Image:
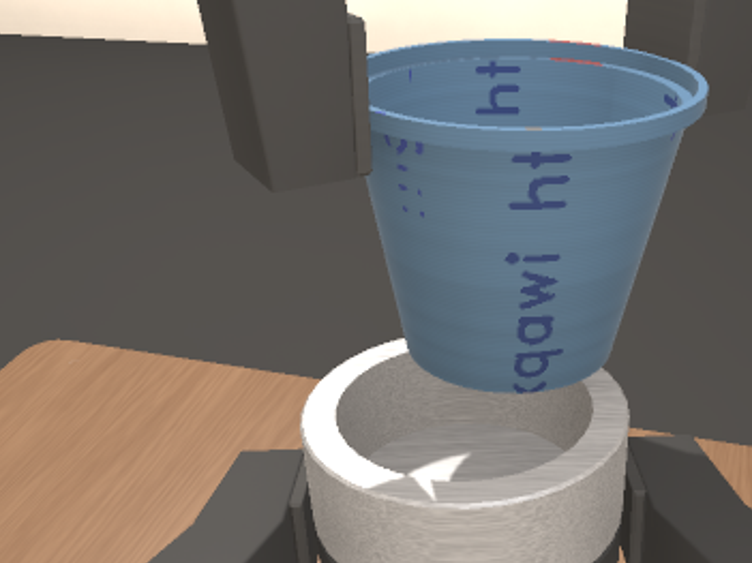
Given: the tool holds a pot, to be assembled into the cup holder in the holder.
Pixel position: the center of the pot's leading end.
(508, 339)

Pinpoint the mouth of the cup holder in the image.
(463, 404)

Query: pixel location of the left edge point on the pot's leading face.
(406, 338)

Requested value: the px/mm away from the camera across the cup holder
4.2

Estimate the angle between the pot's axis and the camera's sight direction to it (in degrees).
61°

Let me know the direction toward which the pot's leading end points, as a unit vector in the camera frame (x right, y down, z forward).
[0.00, 0.84, 0.54]

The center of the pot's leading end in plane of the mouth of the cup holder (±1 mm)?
no

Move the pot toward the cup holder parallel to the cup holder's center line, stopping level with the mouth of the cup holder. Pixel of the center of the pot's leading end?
(508, 365)

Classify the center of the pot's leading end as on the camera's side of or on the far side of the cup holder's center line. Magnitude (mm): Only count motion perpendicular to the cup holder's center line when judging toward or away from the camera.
far side, 9.7 mm

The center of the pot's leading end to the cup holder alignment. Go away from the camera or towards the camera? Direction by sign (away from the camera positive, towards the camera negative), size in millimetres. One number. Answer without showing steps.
-9.7

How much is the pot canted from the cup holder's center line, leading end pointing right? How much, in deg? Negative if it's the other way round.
-2
